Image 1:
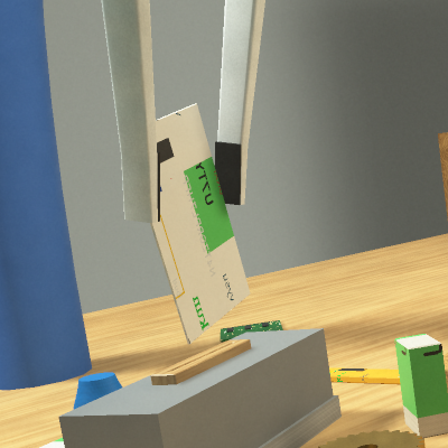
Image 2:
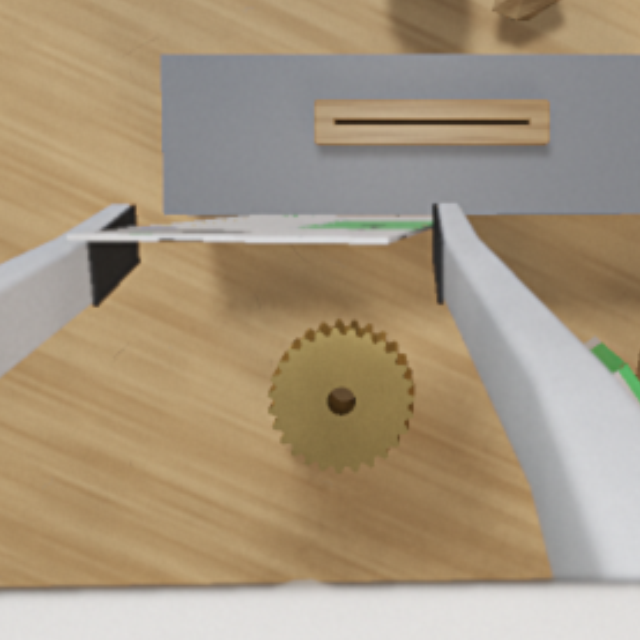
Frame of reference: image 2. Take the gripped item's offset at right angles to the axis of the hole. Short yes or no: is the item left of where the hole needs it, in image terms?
Yes
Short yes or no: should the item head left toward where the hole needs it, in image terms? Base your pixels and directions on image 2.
No
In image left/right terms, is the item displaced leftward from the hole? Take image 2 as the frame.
Yes
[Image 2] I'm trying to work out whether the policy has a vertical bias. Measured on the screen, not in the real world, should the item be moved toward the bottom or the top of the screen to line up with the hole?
Top
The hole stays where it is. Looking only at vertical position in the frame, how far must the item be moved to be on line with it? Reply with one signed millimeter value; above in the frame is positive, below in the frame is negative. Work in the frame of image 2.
+25.3 mm
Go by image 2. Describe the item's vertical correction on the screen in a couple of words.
Move it up
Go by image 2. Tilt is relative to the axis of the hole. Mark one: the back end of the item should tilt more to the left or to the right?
right
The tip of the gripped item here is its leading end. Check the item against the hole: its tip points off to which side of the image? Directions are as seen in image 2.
Right
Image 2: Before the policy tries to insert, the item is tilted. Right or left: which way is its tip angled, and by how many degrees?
Right, 11 degrees
